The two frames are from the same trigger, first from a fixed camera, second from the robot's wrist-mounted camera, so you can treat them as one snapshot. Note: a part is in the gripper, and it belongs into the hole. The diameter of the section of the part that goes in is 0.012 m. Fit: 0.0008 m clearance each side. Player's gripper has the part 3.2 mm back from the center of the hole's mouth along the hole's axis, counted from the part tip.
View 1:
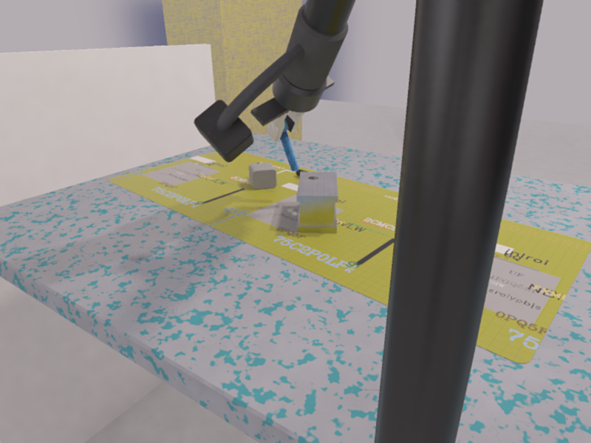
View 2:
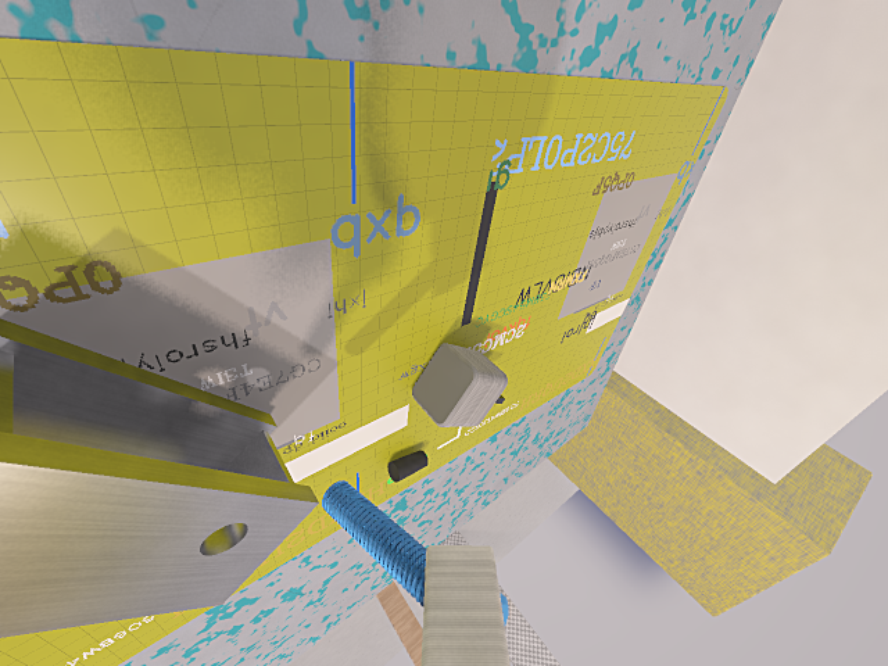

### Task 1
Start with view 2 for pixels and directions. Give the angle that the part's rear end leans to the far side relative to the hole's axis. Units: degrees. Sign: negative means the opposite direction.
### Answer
-15
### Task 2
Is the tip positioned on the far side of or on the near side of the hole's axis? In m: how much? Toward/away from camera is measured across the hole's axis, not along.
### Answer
Far side, 0.0076 m
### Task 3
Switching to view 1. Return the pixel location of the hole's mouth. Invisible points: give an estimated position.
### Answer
[313, 178]
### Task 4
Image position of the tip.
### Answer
[295, 169]
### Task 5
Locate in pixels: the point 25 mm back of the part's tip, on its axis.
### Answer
[289, 153]
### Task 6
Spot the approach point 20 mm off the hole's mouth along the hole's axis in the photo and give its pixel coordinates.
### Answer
[313, 163]
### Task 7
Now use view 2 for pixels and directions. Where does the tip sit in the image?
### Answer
[335, 495]
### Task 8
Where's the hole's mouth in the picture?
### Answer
[224, 539]
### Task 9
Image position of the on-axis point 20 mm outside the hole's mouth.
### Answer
[246, 599]
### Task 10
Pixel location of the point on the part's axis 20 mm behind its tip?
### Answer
[370, 526]
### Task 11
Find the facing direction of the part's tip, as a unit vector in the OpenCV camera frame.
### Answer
[-0.73, -0.26, 0.63]
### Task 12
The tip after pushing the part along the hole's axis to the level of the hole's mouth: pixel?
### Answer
[331, 488]
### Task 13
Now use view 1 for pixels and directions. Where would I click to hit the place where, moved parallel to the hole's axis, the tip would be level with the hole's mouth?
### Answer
[295, 171]
